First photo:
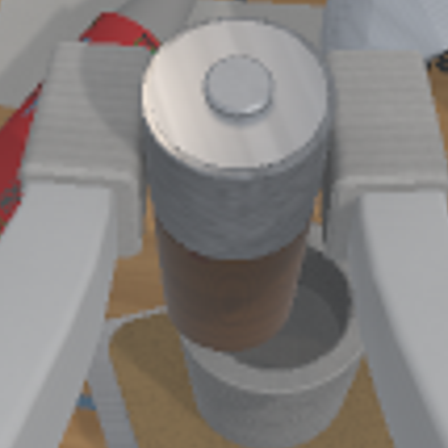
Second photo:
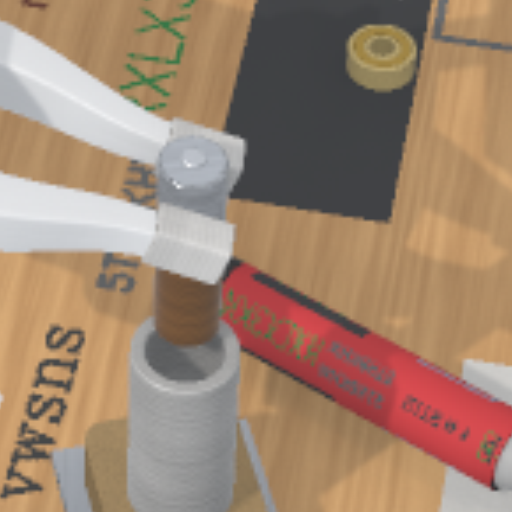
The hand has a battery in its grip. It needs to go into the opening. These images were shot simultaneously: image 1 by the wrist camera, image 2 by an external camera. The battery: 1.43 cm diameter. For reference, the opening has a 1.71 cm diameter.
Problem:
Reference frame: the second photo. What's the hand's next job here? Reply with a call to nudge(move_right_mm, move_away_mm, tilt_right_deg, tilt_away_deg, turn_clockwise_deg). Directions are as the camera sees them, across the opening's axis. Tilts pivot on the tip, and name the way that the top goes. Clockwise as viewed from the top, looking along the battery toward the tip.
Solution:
nudge(-0.2, -5.4, 0, 2, 0)
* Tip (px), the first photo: (228, 296)
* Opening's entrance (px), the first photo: (276, 301)
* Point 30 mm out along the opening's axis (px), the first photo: (283, 207)
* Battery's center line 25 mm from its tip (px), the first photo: (232, 218)
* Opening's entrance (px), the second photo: (185, 349)
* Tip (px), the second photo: (187, 321)
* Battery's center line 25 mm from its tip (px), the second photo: (190, 243)
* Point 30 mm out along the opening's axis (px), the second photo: (188, 252)
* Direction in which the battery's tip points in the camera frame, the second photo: [0.03, 0.72, 0.69]
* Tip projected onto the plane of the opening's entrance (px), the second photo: (186, 329)
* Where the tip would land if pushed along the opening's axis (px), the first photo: (228, 303)
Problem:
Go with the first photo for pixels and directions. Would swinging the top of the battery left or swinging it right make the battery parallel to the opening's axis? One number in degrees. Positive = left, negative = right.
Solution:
2
